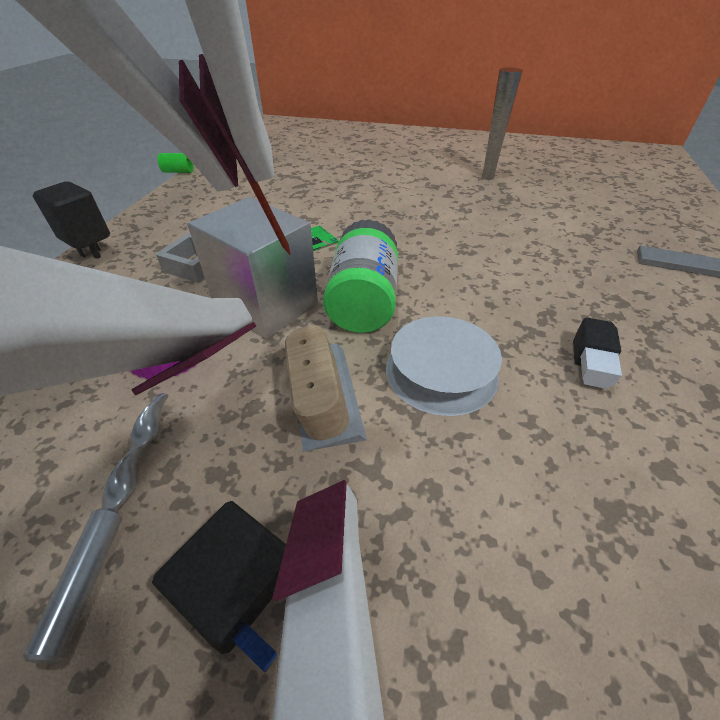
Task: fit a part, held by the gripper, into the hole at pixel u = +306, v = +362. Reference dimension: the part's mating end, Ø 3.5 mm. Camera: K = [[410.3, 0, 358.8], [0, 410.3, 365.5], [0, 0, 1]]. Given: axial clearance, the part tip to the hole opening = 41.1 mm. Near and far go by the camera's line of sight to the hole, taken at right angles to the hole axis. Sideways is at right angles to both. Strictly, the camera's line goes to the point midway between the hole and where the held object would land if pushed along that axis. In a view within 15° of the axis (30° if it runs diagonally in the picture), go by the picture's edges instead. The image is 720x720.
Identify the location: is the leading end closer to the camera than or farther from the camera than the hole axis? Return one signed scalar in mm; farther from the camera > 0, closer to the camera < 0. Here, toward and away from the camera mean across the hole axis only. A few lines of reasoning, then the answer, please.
Leading end at [290, 254], hole at [306, 362]
Gap along the axis ≈ 41.1 mm
Pushed straight in, it lands at [313, 316]
Its miss has a component of 39.9 px farther from the camera
Scale that way ≈ 1.23 px/mm
Offset = 39.9 / 1.23 = 32.4 mm
Answer: 32.4
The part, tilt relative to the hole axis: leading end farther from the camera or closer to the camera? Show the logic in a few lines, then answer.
If it were straight, the part would be seen about 60° from end-on
It's seen about 68° from end-on
Its tail end leans 68 - 60 = 8° farther from the camera, so its leading end points closer to the camera
Answer: Closer
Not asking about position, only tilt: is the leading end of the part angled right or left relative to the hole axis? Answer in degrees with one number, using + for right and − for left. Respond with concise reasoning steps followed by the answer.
Leading end at [290, 254]
30 mm back along its center line: [260, 196]
If it were straight, that would be at [267, 197]
The difference has a component of 6.4 px left
At about 2.26 px/mm, that's 6.4 / 2.26 = 2.8 mm
Its tail end leans asin(2.8 / 30) = 5° that way, so its leading end points right
Answer: 5
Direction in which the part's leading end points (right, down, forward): [0.34, 0.69, 0.64]
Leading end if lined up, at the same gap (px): [278, 301]
